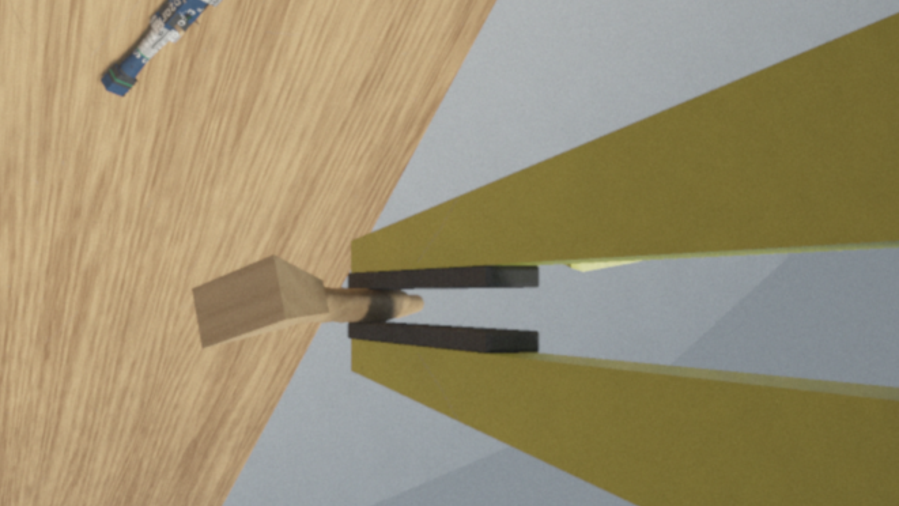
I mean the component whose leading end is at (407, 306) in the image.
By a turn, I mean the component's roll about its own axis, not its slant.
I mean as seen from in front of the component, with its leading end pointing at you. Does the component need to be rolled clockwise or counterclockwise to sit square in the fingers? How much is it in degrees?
15.5° counterclockwise
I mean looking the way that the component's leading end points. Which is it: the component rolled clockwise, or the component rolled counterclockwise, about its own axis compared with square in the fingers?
counterclockwise
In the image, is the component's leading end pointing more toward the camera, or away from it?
away
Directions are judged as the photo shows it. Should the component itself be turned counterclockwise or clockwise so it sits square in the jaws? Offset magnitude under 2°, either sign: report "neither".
clockwise
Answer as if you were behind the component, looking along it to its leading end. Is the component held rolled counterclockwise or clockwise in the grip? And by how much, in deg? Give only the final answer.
15.5° counterclockwise
